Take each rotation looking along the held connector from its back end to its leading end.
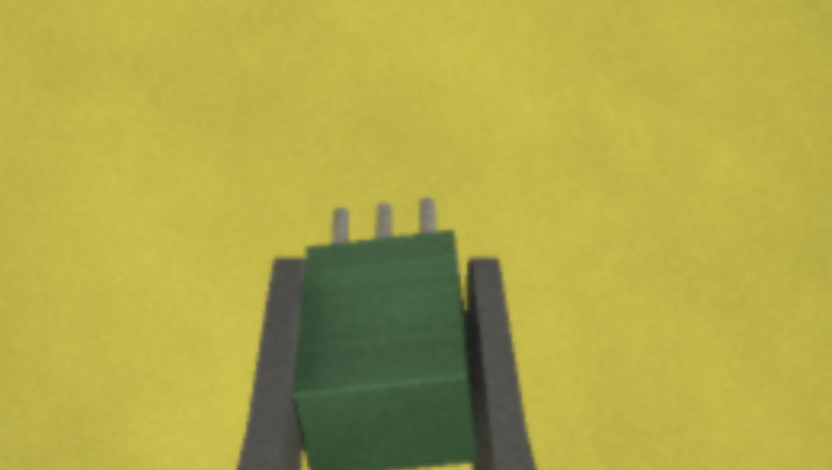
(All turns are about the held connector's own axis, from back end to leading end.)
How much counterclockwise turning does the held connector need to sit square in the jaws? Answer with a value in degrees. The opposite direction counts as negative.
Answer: -8
